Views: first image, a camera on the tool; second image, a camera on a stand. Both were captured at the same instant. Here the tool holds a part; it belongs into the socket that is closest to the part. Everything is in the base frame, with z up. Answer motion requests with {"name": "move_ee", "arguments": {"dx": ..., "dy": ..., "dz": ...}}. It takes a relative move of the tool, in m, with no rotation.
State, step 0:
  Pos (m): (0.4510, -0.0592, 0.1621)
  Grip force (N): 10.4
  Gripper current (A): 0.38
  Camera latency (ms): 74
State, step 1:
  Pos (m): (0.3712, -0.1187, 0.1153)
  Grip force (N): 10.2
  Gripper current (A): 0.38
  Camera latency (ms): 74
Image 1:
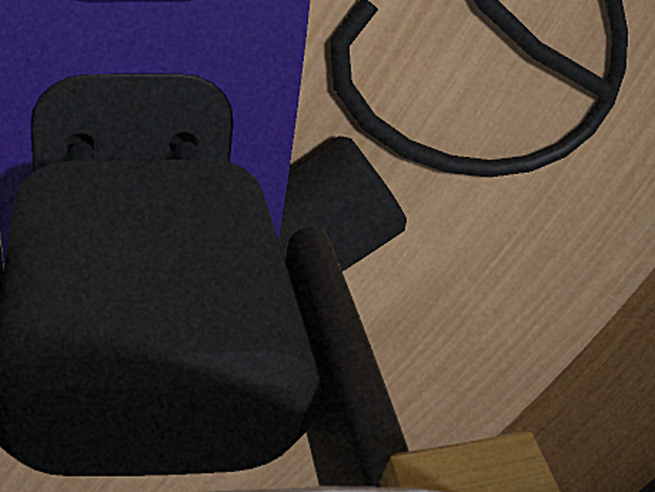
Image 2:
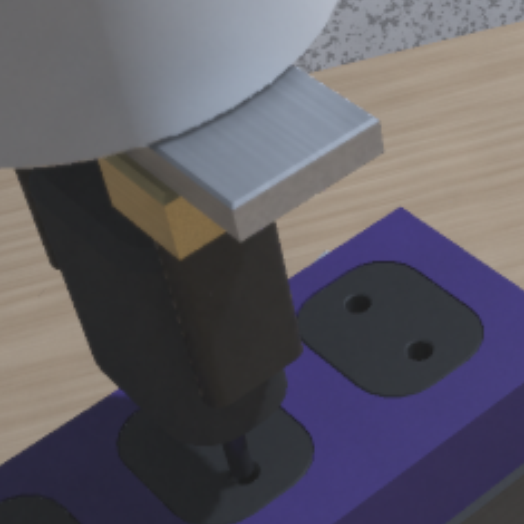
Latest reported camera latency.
74 ms

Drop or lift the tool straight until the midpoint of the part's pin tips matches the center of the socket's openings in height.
{"name": "move_ee", "arguments": {"dx": 0.0000, "dy": 0.0000, "dz": -0.0011}}

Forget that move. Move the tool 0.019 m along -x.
{"name": "move_ee", "arguments": {"dx": -0.0190, "dy": 0.0000, "dz": 0.0000}}
